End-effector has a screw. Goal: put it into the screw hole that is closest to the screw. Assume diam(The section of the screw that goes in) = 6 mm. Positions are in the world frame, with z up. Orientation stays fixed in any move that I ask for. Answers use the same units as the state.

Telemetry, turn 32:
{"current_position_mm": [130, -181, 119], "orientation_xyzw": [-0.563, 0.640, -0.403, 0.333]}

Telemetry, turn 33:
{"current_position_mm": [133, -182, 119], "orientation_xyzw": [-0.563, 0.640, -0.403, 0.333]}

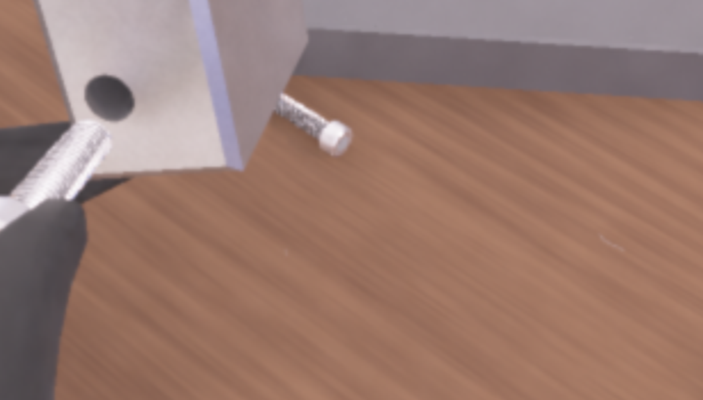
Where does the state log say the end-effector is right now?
[133, -182, 119]
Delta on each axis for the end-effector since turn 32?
[3, -1, 0]
